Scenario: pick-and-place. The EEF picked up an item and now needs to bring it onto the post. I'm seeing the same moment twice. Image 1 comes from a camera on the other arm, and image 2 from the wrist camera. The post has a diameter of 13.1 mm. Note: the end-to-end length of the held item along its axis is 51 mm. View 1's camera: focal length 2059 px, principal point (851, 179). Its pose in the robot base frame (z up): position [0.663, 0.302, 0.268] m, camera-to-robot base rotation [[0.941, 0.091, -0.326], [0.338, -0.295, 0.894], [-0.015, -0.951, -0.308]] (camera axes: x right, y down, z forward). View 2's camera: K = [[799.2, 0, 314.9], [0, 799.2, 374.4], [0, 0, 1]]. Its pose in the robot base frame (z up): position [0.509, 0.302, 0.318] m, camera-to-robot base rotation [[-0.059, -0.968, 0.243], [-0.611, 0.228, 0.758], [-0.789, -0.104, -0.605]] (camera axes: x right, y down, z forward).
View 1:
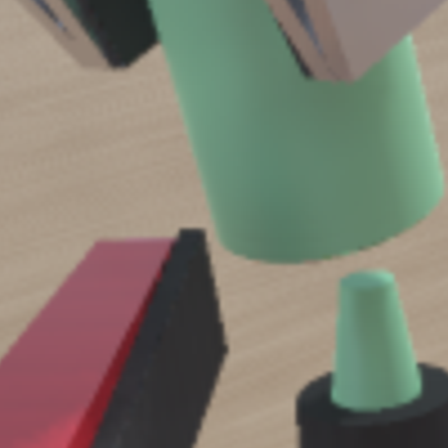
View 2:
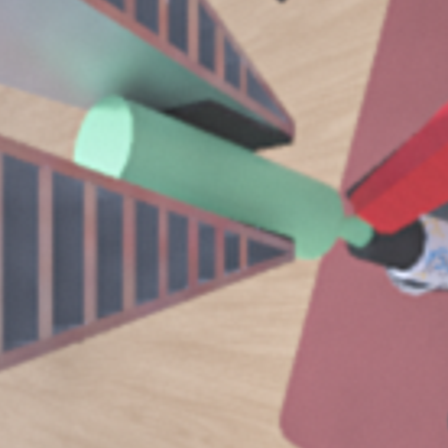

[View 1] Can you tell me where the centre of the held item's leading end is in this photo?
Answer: (332, 210)
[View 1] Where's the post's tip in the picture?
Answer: (366, 279)
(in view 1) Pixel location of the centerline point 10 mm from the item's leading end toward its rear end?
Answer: (299, 83)
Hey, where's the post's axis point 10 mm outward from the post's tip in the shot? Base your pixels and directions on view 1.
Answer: (354, 148)
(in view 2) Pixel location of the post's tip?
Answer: (330, 223)
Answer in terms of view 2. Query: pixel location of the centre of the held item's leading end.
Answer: (314, 221)
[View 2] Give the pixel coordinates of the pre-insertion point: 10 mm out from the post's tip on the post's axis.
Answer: (293, 212)
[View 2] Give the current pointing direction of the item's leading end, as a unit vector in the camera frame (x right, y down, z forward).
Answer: [0.67, 0.10, 0.74]
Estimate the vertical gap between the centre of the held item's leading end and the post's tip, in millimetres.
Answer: 5.6 mm
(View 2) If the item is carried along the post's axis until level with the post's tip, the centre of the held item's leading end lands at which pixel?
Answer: (335, 227)
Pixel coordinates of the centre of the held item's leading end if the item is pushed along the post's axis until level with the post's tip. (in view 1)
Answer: (339, 283)
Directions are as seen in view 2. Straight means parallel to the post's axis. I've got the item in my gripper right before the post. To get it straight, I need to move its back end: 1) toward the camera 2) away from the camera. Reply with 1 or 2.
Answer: 2
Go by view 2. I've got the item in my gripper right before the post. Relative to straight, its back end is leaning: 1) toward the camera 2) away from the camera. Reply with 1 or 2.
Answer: 1
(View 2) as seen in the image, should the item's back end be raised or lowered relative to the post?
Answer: it should be lowered.
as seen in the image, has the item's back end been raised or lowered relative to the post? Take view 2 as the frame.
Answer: it's been raised.
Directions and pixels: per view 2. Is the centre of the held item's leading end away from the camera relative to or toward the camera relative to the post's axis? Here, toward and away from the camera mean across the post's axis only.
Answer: Toward
